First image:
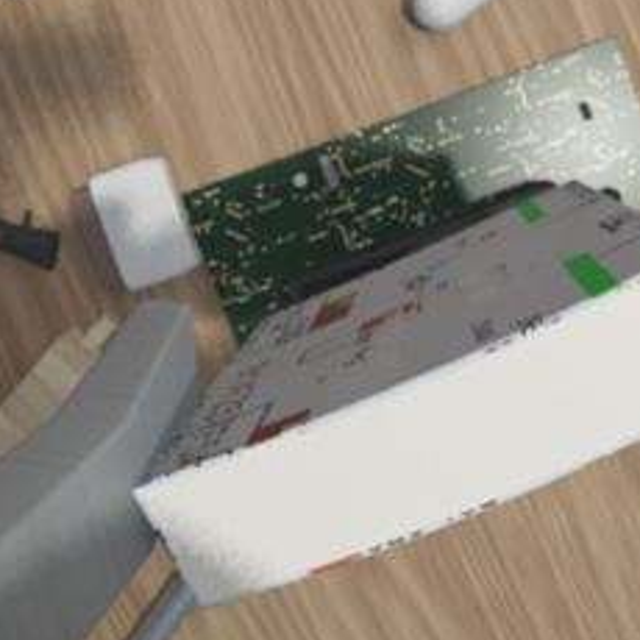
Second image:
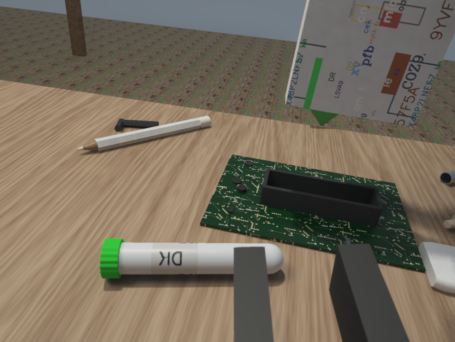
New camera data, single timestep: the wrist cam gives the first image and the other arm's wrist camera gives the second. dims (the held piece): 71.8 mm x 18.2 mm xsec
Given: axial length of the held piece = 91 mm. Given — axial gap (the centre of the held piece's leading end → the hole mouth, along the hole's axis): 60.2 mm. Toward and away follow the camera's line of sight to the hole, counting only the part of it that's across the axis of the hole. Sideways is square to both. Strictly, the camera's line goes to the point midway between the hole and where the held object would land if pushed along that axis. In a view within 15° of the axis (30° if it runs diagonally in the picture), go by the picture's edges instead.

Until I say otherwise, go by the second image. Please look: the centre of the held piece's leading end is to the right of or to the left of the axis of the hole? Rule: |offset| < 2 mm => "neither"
Right
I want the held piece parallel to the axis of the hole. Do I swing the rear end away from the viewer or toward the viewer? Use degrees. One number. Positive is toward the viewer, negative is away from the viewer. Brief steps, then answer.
If it were straight, the held piece would be seen about 71° from end-on
It's seen about 71° from end-on
Its rear end leans 71 - 71 = 0°
So: 0
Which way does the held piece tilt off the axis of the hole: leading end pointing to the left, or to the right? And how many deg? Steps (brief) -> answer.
Leading end at x=346, y=110
50 mm back along its center line: x=375, y=19
If it were straight, that would be at x=370, y=18
The difference has a component of 5.2 px to the right
At about 2.05 px/mm, that's 5.2 / 2.05 = 2.5 mm
Its rear end leans asin(2.5 / 50) = 3° that way, so its leading end points to the left
So: Left, 3°
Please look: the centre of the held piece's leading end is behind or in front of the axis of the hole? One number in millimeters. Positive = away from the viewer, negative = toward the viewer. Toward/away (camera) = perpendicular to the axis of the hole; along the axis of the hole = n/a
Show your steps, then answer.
Leading end at x=346, y=110, hole at x=321, y=187
Gap along the axis ≈ 60.2 mm
Pushed straight in, it lands at x=323, y=194
Its miss has a component of 6.6 px toward the viewer
Scale that way ≈ 0.76 px/mm
Offset = 6.6 / 0.76 = 8.7 mm
So: -8.7
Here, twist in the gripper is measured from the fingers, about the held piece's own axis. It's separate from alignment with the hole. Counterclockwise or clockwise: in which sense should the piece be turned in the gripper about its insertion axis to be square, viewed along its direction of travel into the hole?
Clockwise
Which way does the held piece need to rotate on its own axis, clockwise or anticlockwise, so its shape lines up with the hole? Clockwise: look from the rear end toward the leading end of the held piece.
Clockwise
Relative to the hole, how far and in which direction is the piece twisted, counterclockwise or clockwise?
It's twisted 5° counterclockwise.
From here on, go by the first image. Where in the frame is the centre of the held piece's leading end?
x=435, y=290
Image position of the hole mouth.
x=439, y=276
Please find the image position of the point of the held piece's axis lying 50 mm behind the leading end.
x=437, y=354
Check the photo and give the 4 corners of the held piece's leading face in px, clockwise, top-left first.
x=263, y=318, x=573, y=178, x=608, y=255, x=300, y=393
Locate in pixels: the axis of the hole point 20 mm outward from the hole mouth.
x=444, y=290
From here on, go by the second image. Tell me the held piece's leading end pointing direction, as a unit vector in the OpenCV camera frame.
[-0.13, 0.84, 0.53]
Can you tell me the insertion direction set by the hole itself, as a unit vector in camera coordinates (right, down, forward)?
[-0.08, 0.85, 0.51]
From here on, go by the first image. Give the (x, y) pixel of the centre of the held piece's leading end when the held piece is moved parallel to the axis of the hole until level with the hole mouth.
x=423, y=248
